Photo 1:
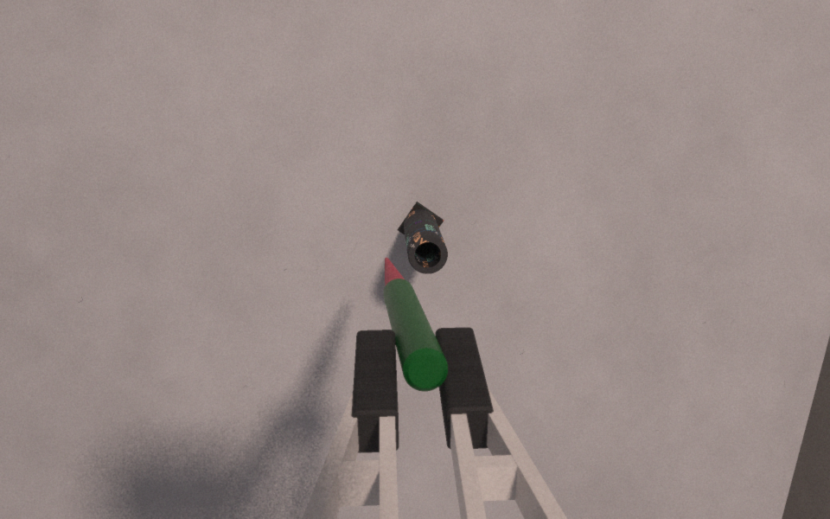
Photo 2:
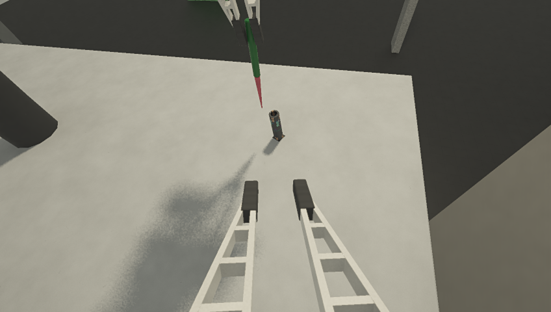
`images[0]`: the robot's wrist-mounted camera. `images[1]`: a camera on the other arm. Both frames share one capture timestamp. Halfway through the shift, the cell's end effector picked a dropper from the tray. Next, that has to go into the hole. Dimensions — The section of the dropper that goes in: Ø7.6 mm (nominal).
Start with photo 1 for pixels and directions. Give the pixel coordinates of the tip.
[386, 259]
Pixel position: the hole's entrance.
[427, 254]
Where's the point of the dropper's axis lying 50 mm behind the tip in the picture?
[397, 290]
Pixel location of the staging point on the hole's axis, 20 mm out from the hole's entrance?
[431, 268]
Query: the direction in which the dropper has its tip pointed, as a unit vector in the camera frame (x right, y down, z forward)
[-0.10, -0.18, 0.98]
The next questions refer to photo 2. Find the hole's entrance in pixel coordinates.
[273, 113]
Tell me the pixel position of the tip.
[261, 107]
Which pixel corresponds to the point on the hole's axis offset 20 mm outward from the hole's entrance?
[271, 103]
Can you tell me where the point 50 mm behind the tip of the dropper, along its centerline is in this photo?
[257, 77]
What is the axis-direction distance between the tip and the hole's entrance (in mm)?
11.4 mm
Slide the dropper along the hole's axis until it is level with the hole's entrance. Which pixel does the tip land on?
[263, 113]
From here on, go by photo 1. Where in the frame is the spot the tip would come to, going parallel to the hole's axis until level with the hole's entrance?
[386, 252]
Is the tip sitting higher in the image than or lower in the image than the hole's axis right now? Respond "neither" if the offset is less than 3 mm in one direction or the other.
neither
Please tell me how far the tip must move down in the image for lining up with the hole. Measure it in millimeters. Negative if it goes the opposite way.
1.3
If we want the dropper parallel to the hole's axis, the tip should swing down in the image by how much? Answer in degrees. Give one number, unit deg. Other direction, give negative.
-4
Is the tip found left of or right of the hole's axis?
Left
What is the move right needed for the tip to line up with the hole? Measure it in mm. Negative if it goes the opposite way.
15.8
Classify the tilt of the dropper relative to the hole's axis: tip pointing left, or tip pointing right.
Left
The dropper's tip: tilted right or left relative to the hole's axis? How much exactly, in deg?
Left, 3 degrees
